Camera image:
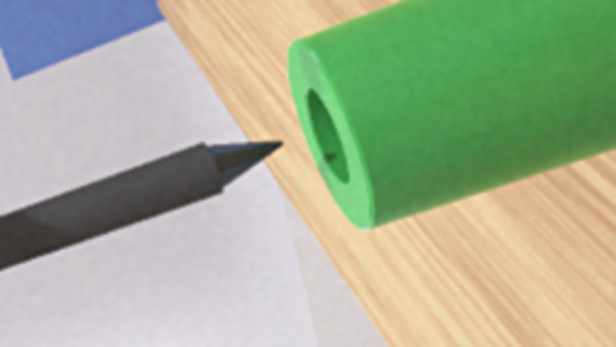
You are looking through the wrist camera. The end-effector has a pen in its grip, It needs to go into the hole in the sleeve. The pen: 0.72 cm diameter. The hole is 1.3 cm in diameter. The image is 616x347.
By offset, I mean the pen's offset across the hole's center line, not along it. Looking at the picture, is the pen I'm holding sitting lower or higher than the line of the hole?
higher
